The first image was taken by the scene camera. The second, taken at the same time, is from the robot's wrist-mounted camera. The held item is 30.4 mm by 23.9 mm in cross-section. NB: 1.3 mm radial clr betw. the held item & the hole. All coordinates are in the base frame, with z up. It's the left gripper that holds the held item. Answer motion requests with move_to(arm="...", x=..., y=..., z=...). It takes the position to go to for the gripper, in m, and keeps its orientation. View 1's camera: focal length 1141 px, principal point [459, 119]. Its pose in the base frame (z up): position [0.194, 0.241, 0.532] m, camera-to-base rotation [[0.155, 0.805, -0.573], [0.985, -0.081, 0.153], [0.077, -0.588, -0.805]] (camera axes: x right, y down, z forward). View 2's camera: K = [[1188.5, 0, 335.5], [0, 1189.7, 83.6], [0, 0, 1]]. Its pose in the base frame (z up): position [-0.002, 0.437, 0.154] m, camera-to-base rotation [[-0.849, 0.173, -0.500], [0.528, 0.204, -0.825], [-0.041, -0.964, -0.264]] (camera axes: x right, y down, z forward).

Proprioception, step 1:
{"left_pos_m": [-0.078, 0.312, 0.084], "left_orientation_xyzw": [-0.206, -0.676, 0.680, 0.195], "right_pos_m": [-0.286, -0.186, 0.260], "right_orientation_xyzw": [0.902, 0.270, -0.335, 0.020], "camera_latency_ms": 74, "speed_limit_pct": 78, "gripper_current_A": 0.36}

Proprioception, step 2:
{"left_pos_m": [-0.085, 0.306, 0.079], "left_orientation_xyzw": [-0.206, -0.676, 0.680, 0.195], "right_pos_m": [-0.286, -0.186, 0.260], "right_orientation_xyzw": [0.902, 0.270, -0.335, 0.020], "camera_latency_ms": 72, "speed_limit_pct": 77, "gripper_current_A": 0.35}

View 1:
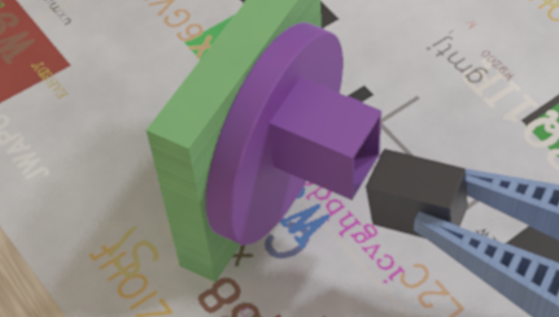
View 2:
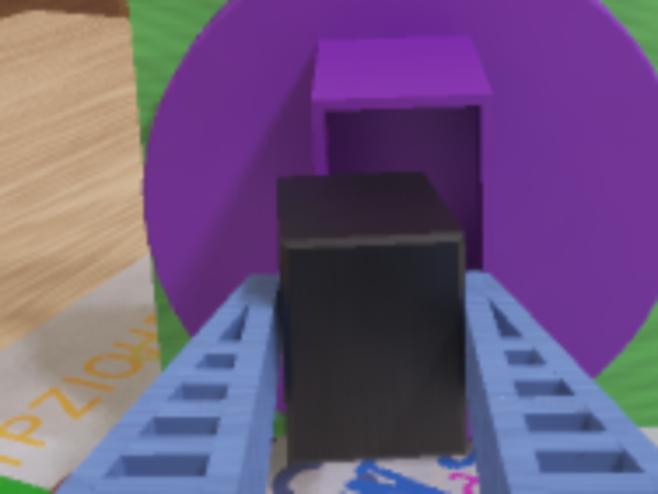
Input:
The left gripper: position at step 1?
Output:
[-0.078, 0.312, 0.084]
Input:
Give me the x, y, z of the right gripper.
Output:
[-0.286, -0.186, 0.260]
